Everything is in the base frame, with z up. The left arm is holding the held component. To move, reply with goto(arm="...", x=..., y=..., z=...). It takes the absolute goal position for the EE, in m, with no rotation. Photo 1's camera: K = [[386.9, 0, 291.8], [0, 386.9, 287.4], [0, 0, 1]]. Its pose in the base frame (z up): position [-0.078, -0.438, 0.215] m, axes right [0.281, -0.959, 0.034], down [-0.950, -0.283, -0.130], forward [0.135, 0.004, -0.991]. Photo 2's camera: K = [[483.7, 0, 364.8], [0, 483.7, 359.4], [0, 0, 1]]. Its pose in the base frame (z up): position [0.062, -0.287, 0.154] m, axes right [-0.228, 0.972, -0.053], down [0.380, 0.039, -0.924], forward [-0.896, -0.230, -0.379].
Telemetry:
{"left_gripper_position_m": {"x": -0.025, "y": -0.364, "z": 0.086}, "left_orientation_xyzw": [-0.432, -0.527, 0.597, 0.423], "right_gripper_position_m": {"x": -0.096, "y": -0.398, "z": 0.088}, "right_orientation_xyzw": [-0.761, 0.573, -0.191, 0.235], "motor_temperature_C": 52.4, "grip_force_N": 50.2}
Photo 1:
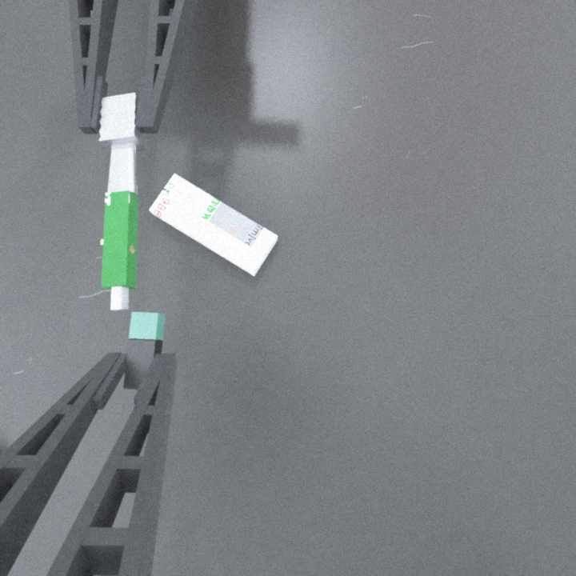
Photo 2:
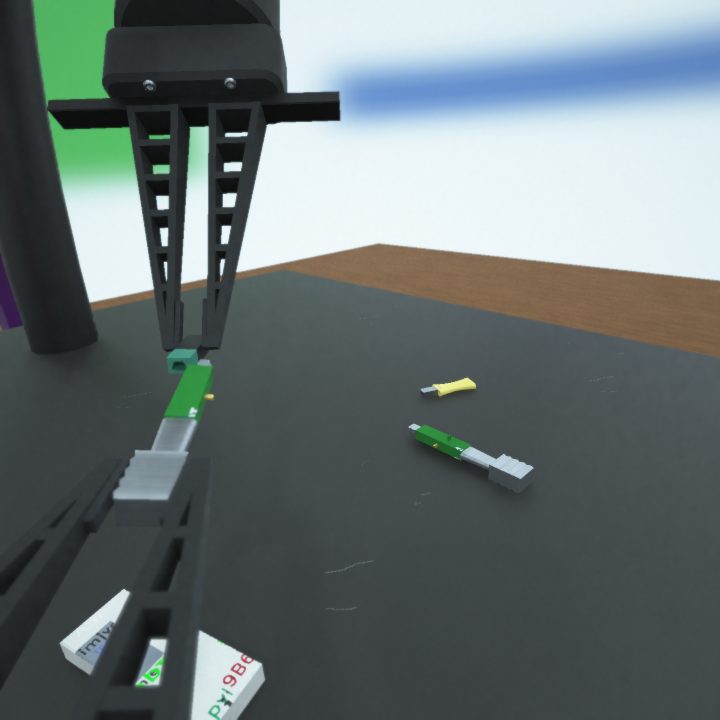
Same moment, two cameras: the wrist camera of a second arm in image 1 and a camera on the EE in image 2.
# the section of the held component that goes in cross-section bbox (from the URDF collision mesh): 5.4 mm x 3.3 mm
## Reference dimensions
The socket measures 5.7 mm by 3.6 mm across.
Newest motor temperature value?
52.4 C
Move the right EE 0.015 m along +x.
goto(arm="right", x=-0.081, y=-0.398, z=0.088)
